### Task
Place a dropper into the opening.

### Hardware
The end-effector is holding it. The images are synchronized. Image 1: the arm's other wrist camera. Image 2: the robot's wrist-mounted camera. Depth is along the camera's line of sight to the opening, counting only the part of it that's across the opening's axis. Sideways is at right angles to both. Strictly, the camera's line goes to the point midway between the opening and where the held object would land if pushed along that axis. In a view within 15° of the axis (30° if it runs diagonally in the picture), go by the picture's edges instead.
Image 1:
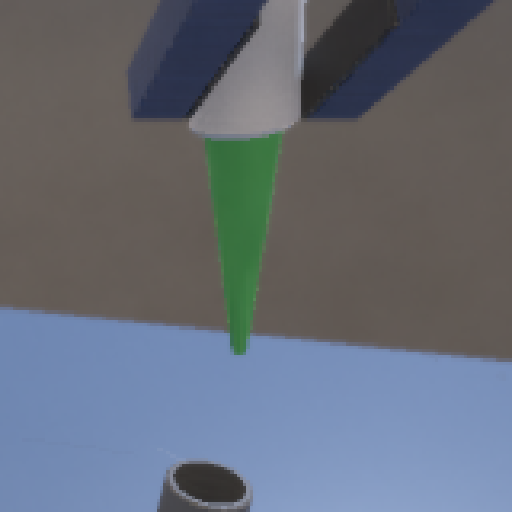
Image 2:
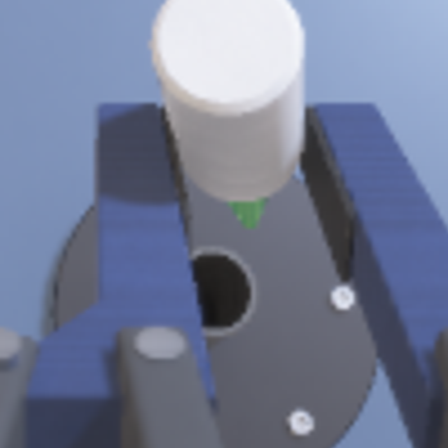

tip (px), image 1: [239, 352]
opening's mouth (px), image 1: [209, 482]
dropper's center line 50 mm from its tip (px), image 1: [243, 65]
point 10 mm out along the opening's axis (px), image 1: [222, 438]
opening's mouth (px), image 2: [213, 291]
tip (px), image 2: [249, 221]
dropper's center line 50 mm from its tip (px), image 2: [236, 119]
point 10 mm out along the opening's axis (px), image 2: [222, 283]
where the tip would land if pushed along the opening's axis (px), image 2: [228, 243]
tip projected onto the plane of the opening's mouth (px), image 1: [210, 456]
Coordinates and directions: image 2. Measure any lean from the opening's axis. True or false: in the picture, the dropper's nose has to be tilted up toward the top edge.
True
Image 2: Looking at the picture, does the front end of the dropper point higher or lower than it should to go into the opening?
lower
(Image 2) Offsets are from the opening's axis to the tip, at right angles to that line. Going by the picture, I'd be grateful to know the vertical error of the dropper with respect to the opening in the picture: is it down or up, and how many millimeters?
Up, 8.0 mm
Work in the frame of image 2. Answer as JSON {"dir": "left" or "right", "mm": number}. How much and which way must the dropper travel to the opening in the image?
{"dir": "left", "mm": 2.9}
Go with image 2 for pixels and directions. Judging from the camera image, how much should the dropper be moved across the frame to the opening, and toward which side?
2.9 mm toward the left
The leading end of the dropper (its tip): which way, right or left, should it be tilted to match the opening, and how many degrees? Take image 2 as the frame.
Left, 11°
